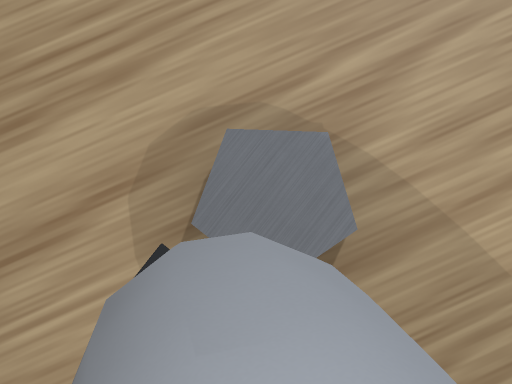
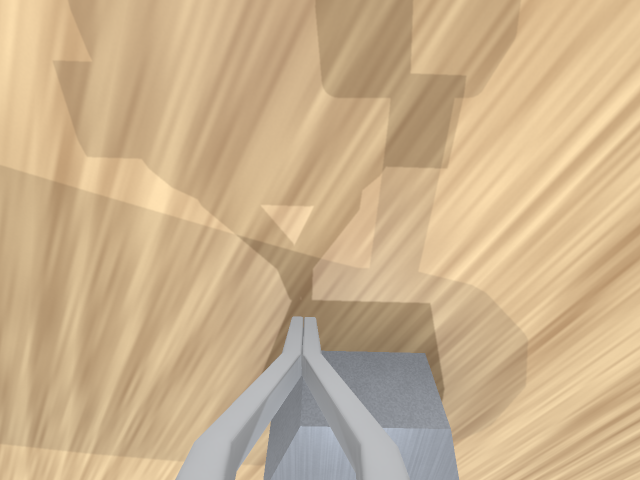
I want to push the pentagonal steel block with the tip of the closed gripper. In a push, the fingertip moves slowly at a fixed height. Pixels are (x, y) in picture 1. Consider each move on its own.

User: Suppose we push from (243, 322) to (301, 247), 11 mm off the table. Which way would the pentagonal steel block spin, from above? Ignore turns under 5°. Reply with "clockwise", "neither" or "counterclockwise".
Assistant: counterclockwise

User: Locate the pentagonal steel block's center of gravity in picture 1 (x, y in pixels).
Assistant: (274, 202)

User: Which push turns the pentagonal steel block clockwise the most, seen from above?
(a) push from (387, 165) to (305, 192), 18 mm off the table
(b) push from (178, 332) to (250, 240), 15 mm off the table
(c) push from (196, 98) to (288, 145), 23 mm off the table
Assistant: (c)
